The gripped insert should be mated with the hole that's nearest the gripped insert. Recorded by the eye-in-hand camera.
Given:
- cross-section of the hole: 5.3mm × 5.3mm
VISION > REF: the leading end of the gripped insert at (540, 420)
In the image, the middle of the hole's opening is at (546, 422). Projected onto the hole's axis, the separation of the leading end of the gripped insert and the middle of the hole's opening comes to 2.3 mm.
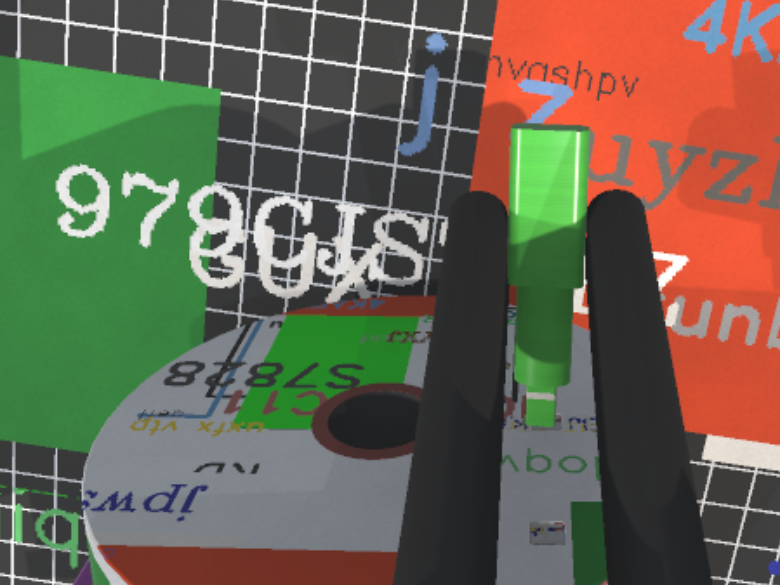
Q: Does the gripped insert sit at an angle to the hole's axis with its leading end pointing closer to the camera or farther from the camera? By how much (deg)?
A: closer, 10°
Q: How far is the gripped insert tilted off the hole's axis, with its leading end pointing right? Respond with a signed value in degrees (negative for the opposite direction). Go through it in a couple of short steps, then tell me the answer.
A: Leading end at (540, 420)
50 mm back along its center line: (550, 139)
If it were straight, that would be at (543, 150)
The difference has a component of 6.7 px right
At about 6.03 px/mm, that's 6.7 / 6.03 = 1.1 mm
Its back end leans asin(1.1 / 50) = 1° that way, so its leading end points left
Answer: -1
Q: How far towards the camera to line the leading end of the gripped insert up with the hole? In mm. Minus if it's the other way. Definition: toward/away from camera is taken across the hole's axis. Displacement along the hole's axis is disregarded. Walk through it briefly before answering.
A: Leading end at (540, 420), hole at (546, 422)
Gap along the axis ≈ 2.3 mm
Pushed straight in, it lands at (540, 432)
Its miss has a component of 10.3 px closer to the camera
Scale that way ≈ 3.19 px/mm
Offset = 10.3 / 3.19 = 3.2 mm
Answer: -3.2
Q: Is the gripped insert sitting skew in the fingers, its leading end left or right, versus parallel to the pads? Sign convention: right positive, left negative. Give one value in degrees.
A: -3
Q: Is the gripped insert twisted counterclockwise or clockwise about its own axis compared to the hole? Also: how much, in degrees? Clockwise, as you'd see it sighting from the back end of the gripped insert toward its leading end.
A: clockwise, 4°
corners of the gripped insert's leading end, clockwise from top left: (527, 414), (556, 416), (554, 427), (525, 425)
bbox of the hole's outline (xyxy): [531, 413, 561, 430]
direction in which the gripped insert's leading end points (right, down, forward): [-0.03, 0.99, 0.12]
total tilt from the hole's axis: 10°
